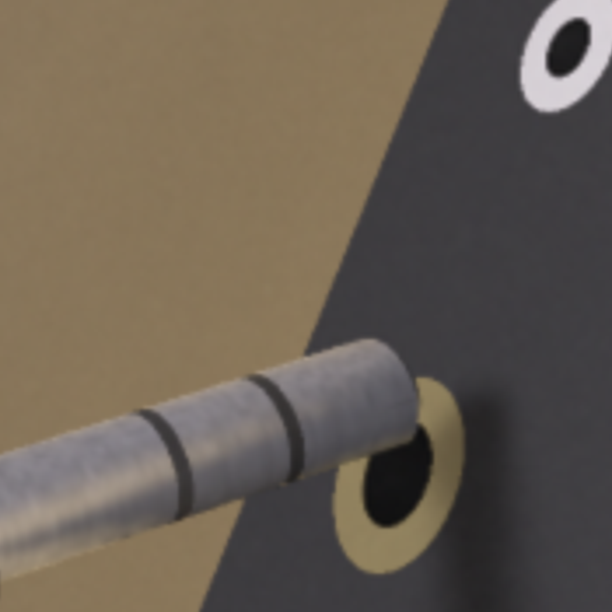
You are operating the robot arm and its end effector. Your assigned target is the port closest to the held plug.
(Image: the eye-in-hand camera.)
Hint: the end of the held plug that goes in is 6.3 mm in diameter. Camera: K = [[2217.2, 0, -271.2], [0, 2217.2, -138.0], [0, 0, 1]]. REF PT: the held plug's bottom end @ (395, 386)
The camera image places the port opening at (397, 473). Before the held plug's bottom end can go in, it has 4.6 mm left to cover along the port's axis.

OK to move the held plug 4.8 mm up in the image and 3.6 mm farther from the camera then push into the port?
Not yet. That move goes the wrong way. Tilt the held plug's rear end 34° up in the image and 8° farther from the camera, pivoting on its leading end. Shift the held plug 4.8 mm down in the image and 3.6 mm farther from the camera. Then slide it straight in.
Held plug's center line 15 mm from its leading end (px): (183, 457)
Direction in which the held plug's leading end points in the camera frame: [0.91, -0.18, 0.36]
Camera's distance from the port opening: 14.7 cm
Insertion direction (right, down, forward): [0.89, 0.40, 0.22]
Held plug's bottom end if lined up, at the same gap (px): (335, 448)
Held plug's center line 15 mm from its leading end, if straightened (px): (183, 295)
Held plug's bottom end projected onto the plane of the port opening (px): (458, 413)
